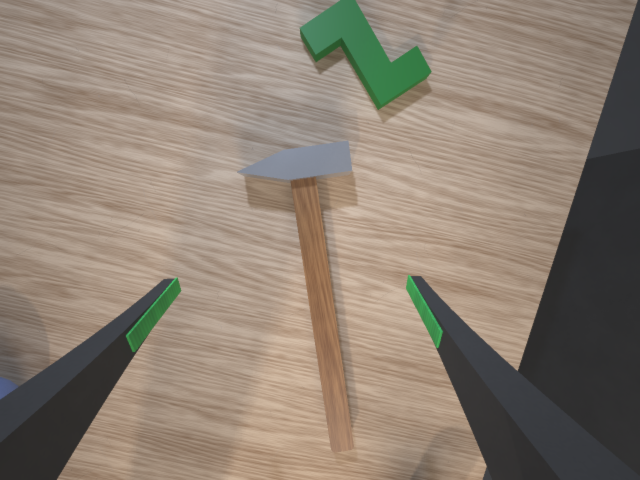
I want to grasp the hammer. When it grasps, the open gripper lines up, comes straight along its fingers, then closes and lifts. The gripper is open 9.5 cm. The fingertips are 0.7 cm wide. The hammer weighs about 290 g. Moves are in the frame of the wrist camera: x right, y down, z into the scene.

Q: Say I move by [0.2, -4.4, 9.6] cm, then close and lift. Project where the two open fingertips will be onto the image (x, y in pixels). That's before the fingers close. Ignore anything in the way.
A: [247, 206] and [368, 205]

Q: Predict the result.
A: It's held firmly, and lifts cleanly.

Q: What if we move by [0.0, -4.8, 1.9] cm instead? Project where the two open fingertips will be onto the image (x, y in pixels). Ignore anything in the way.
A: [200, 179] and [393, 178]

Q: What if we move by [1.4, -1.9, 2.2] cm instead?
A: [230, 238] and [419, 236]

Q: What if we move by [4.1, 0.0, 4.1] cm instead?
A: [289, 272] and [454, 270]
